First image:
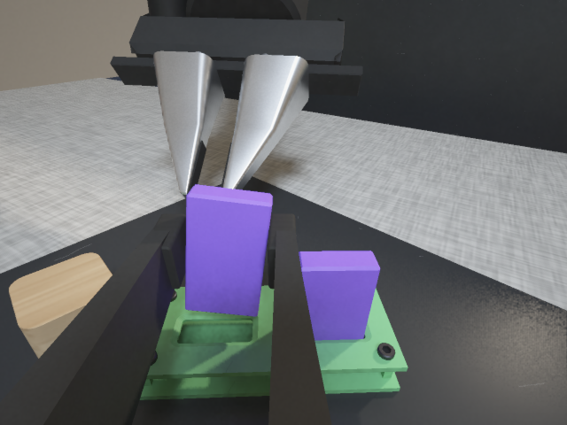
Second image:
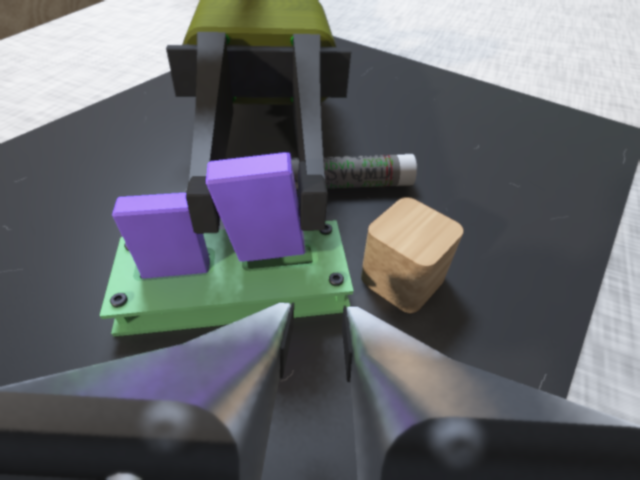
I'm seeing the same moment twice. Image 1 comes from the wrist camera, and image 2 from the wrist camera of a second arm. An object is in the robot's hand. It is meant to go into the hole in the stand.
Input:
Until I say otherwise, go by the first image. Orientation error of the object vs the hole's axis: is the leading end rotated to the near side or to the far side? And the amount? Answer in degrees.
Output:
5 degrees to the near side
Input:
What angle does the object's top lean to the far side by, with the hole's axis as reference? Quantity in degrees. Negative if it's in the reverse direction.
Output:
5
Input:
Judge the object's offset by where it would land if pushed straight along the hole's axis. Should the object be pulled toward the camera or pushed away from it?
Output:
pulled
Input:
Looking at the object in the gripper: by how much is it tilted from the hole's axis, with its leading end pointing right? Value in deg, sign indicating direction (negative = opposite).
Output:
-8
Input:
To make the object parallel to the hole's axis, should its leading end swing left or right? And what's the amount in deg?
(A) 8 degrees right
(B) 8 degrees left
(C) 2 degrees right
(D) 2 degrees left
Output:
A
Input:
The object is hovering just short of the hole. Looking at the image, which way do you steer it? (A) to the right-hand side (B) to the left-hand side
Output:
B
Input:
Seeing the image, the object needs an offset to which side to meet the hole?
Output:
The left
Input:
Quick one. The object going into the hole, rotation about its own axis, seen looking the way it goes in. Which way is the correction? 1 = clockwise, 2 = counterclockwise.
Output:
2
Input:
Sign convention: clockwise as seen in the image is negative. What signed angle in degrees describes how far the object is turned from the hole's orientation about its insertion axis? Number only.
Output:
-3
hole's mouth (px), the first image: (216, 328)
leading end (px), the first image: (223, 306)
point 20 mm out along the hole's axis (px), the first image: (211, 287)
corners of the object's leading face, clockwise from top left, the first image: (193, 296), (256, 302), (255, 316), (187, 310)
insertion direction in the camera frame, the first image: [-0.03, 0.85, 0.52]
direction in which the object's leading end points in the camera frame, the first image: [-0.13, 0.90, 0.40]
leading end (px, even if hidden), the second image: (272, 249)
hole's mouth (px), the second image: (279, 254)
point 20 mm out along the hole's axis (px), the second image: (277, 218)
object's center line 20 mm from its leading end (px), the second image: (262, 215)
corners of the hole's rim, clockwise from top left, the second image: (246, 247), (310, 242), (313, 261), (247, 267)
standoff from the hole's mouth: 7.4 mm
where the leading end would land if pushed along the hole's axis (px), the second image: (273, 261)
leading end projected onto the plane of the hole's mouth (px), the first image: (224, 320)
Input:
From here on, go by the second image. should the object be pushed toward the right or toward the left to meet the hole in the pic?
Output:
toward the right
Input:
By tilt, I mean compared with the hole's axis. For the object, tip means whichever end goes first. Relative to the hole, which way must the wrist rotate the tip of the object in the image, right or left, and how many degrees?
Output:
Left, 6 degrees
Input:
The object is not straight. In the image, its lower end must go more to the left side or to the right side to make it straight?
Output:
left
